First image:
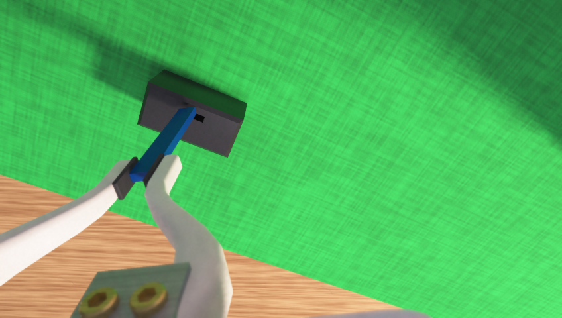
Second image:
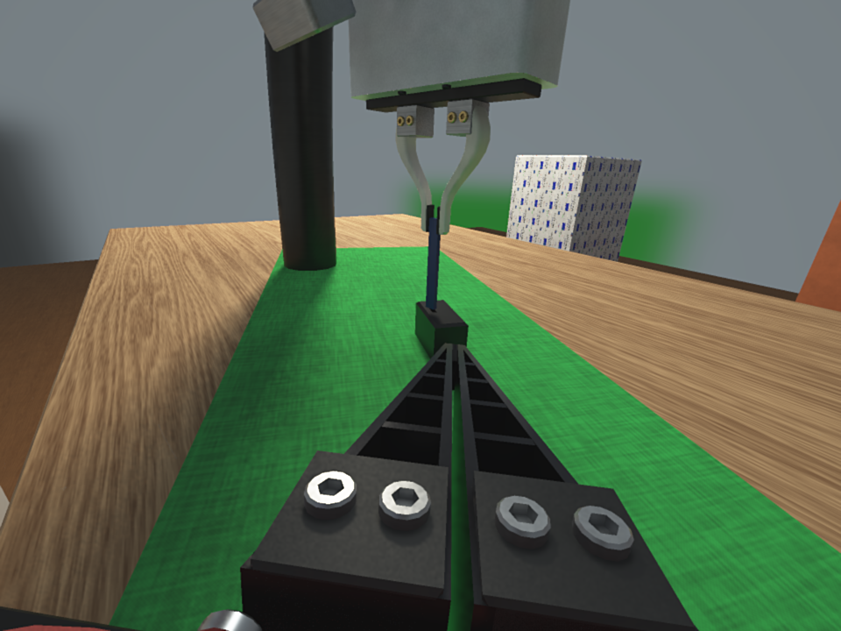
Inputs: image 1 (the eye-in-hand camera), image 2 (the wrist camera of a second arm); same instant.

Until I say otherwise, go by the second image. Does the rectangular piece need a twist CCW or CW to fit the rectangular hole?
It needs a 31° twist CW.

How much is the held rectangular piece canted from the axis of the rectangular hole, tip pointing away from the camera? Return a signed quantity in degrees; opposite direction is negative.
0

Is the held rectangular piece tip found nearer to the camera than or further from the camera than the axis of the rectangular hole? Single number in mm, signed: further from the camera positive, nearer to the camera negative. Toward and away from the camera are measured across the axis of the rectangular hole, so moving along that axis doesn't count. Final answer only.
-5

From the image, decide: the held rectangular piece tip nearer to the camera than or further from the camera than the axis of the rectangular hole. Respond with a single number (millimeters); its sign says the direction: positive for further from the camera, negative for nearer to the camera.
-5
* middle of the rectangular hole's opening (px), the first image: [196, 116]
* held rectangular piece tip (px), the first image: [188, 110]
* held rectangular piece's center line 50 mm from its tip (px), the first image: [155, 157]
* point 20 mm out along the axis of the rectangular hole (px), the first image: [187, 132]
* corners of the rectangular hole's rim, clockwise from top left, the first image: [189, 110], [205, 116], [202, 122], [187, 116]
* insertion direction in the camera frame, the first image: [-0.02, -0.47, 0.88]
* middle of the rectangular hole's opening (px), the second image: [433, 310]
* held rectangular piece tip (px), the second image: [430, 307]
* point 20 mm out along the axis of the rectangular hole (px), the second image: [434, 284]
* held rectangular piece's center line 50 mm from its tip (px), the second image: [434, 239]
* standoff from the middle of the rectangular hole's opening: 4 mm
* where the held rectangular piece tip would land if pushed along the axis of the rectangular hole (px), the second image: [430, 312]
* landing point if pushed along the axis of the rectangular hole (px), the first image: [189, 108]
